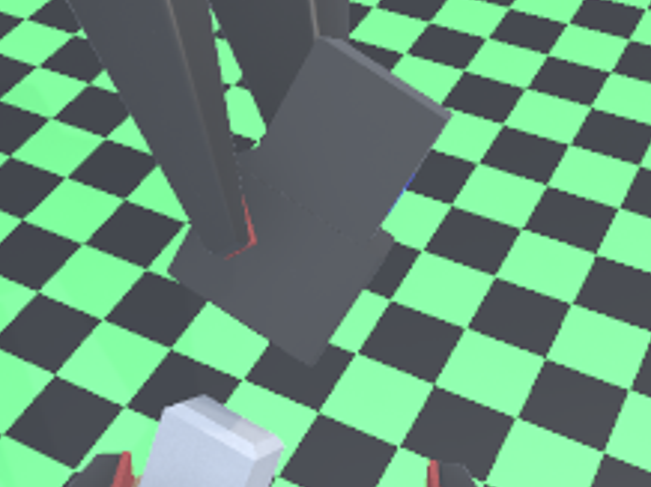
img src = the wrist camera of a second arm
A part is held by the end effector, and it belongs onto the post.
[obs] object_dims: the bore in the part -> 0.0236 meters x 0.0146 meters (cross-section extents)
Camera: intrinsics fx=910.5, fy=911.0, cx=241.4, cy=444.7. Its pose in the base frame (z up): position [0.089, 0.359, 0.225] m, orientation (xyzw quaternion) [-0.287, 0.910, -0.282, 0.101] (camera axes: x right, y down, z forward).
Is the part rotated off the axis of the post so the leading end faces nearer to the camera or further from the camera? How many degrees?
4° further

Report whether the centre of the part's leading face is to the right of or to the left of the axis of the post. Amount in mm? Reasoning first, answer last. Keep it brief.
Leading end at (252, 306), post at (228, 418)
Gap along the axis ≈ 23.1 mm
Pushed straight on, it lands at (215, 411)
Its miss has a component of 14.3 px to the left
Scale that way ≈ 4.99 px/mm
Offset = 14.3 / 4.99 = 2.9 mm
=> 2.9 mm left

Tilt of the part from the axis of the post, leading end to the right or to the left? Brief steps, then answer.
Leading end at (252, 306)
30 mm back along its center line: (336, 166)
If it were straight, that would be at (307, 150)
The difference has a component of 33.4 px to the right
At about 5.67 px/mm, that's 33.4 / 5.67 = 5.9 mm
Its back end leans asin(5.9 / 30) = 11° that way, so its leading end points to the left
=> left

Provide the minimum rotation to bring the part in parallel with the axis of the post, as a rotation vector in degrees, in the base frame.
[-1, 10, 7]

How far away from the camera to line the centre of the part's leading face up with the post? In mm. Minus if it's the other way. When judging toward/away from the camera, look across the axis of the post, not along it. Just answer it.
-1.3

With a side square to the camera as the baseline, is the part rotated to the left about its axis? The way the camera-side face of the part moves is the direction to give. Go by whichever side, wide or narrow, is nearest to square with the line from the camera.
yes

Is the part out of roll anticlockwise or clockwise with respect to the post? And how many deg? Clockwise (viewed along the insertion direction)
16° anticlockwise

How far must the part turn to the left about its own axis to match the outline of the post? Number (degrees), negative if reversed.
16

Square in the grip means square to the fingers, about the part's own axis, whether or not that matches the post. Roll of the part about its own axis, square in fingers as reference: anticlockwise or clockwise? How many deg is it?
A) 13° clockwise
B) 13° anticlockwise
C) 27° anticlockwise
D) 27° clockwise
C

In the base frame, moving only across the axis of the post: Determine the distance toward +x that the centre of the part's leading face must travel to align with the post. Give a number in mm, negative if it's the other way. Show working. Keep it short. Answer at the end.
Move to the right ≈ 2.9 mm, along [-0.91, -0.34, -0.24]
Move further from the camera ≈ -1.3 mm, along [0.41, -0.75, -0.53]
x: 2.9 × -0.91 + -1.3 × 0.41 = -3.2 mm
=> -3.2

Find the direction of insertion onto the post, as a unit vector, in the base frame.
[0.00, 0.58, -0.82]

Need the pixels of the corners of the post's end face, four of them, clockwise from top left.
(180, 402), (204, 394), (275, 434), (254, 444)

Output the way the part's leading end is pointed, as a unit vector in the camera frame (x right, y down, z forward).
[-0.49, 0.75, 0.45]

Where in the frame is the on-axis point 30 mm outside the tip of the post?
(278, 278)

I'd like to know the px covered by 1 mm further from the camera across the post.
1.9

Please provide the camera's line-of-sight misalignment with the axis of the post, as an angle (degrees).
67

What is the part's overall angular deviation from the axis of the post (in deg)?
12
